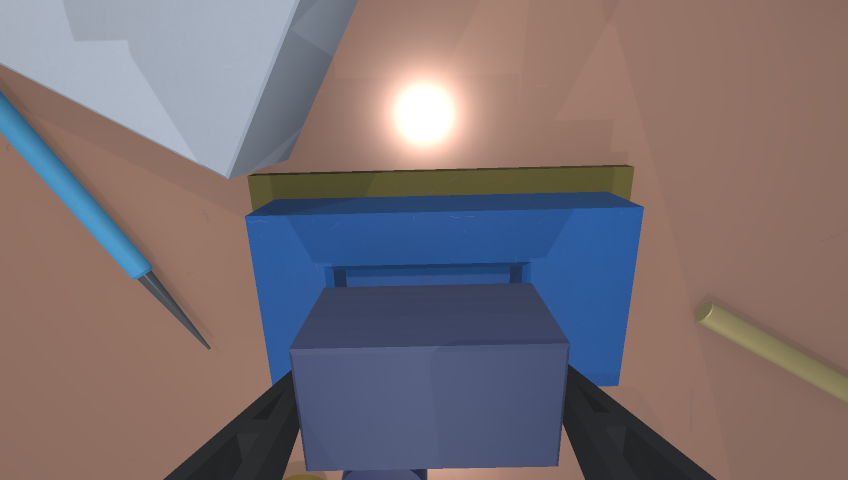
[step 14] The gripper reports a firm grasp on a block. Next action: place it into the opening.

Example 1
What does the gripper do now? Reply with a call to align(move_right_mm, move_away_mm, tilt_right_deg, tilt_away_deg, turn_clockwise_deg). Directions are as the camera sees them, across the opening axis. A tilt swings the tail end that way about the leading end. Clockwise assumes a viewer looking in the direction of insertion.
align(0.1, 0.3, 0, 0, 0)
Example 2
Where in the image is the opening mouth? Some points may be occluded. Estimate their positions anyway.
x=428, y=319
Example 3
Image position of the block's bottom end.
x=428, y=334
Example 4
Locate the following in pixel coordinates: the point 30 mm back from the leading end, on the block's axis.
x=430, y=412
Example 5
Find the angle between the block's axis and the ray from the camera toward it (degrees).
30.8°
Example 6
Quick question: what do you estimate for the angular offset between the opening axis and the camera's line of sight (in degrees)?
28.6°
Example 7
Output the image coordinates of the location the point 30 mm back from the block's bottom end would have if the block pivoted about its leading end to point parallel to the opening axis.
x=430, y=412
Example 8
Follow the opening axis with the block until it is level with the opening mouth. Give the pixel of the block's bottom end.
x=428, y=318
